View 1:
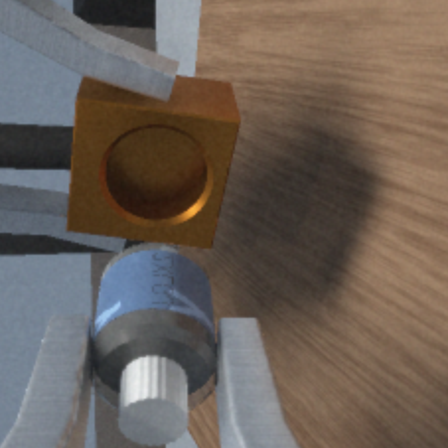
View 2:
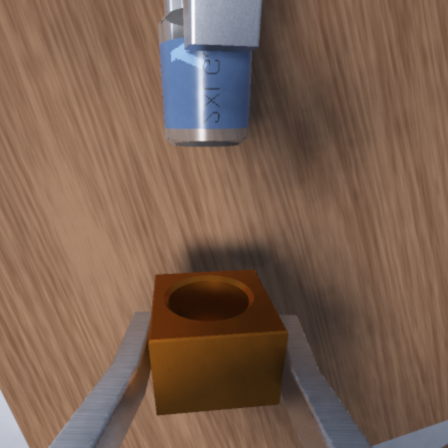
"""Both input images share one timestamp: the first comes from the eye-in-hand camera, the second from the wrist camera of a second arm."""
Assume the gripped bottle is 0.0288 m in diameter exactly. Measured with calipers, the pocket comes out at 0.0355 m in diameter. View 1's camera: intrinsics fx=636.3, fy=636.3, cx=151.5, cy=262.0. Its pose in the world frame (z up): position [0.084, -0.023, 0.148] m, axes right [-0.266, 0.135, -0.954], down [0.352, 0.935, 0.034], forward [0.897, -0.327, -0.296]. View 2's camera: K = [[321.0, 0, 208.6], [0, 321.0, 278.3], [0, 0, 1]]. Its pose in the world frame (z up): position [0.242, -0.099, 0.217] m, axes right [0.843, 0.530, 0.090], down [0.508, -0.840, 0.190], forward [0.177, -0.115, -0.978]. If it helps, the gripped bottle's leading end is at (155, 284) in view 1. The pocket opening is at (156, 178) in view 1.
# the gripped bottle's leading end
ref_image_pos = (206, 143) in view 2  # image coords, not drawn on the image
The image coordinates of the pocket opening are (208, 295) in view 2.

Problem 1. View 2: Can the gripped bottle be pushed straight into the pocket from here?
Yes. It's lined up and straight, so guide it straight in.
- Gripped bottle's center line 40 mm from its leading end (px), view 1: (153, 396)
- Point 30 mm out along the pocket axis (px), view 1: (155, 223)
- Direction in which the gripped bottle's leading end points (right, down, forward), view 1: [0.01, -0.56, 0.83]
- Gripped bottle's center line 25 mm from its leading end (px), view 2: (206, 58)
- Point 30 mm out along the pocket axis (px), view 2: (208, 230)
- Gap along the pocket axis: 62 mm
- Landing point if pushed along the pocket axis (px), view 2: (208, 295)
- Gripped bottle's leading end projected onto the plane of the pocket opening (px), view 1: (157, 177)

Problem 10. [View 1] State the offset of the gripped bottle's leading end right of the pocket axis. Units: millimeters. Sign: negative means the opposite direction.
0

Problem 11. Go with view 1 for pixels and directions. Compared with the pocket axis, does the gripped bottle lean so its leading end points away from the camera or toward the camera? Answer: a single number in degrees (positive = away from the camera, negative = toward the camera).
0
